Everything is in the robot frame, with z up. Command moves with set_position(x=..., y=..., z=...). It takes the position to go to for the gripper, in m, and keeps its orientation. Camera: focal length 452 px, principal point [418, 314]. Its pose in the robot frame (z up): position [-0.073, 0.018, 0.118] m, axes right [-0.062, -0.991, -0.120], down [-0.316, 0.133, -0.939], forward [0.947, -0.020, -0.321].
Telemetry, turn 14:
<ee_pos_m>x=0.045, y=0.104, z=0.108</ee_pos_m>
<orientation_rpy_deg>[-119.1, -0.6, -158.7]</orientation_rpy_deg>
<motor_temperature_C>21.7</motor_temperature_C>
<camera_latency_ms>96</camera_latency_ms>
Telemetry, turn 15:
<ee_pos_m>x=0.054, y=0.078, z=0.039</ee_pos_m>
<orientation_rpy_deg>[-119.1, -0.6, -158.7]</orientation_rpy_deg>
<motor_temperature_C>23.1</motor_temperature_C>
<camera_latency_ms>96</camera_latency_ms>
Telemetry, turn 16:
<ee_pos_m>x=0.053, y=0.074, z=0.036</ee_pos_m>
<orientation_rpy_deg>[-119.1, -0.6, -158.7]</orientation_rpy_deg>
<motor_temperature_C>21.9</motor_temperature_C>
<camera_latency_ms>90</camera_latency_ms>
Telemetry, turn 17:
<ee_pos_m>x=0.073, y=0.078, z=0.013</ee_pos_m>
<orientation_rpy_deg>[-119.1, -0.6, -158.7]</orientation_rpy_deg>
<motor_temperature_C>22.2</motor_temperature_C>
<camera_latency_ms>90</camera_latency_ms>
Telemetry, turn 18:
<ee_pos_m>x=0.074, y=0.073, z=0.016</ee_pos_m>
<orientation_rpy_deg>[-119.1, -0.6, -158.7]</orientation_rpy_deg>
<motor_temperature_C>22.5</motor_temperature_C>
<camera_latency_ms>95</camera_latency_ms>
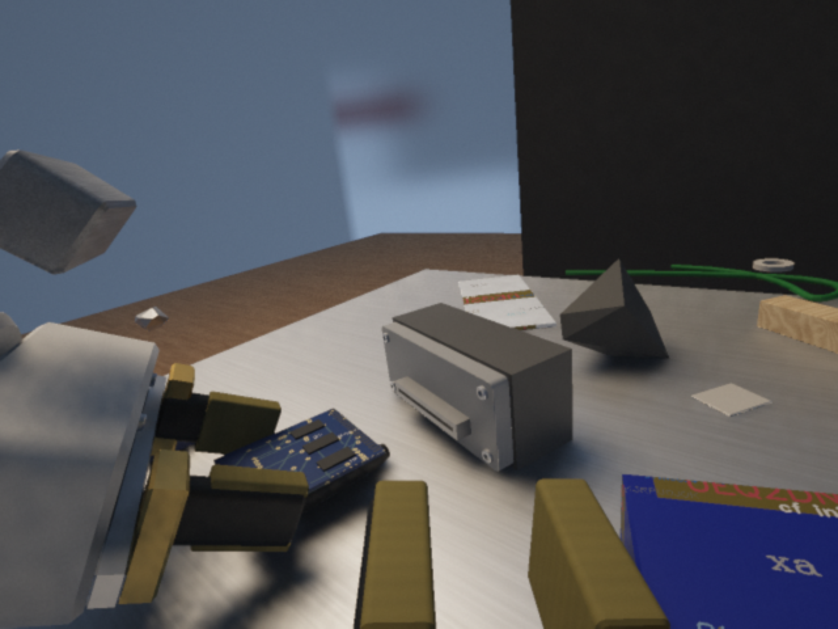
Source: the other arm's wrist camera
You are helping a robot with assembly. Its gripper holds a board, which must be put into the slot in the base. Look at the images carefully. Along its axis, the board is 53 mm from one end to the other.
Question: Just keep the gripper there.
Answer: set_position(x=0.074, y=0.073, z=0.016)
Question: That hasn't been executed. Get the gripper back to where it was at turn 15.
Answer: set_position(x=0.054, y=0.078, z=0.039)
